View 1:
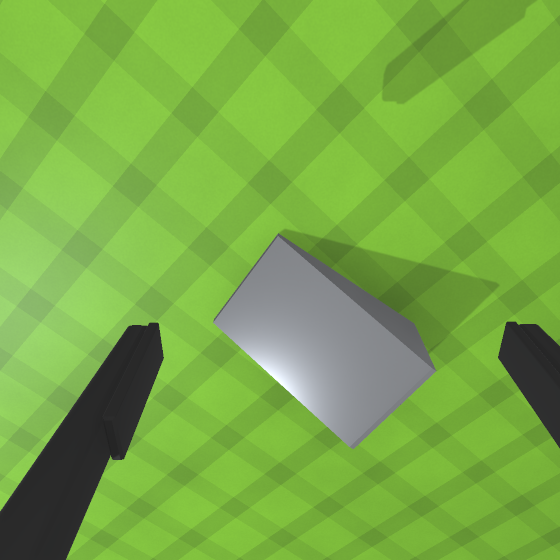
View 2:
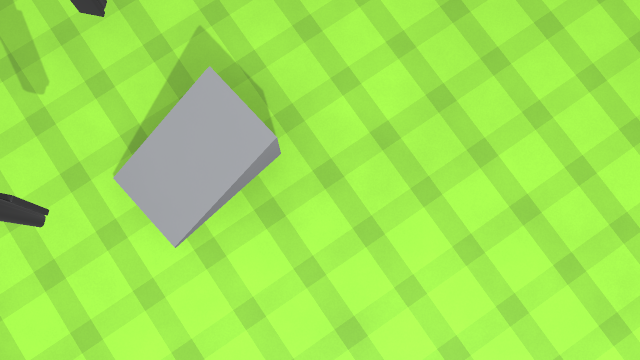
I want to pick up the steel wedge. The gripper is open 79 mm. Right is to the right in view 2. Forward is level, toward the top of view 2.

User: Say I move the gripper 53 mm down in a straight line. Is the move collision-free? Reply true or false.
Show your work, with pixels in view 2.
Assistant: Path of the gripper's tip: (65, 108) to (107, 142)
Height above the table: 73 mm to 20 mm
Nothing is in the way.
Answer: true
